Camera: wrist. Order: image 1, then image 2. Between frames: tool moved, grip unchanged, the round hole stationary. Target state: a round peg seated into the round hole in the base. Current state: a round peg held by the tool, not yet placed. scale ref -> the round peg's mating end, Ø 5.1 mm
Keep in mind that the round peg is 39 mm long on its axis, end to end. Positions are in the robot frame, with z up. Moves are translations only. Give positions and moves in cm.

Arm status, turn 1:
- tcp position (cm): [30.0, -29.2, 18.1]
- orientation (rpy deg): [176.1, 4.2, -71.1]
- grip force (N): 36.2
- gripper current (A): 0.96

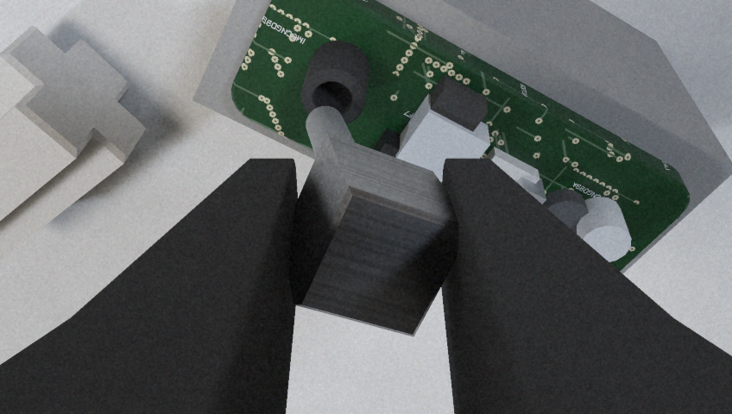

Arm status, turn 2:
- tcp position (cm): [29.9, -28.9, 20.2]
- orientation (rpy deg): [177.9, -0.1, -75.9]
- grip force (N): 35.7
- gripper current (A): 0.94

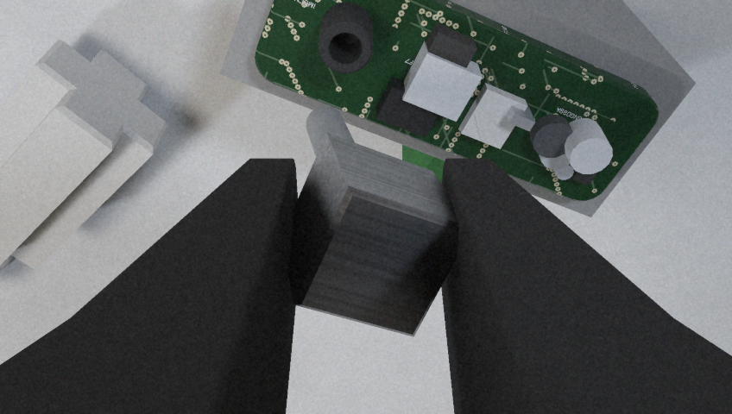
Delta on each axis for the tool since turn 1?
[-0.1, 0.3, 2.1]

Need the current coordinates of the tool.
[29.9, -28.9, 20.2]

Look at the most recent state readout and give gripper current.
0.94 A
